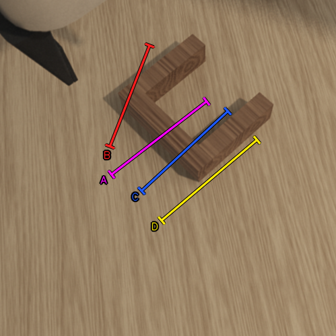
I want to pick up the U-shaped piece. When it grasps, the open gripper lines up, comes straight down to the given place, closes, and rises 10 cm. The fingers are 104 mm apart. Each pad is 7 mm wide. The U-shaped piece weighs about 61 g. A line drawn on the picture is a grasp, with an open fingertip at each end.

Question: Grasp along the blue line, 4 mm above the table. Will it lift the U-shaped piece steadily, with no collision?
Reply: Yes
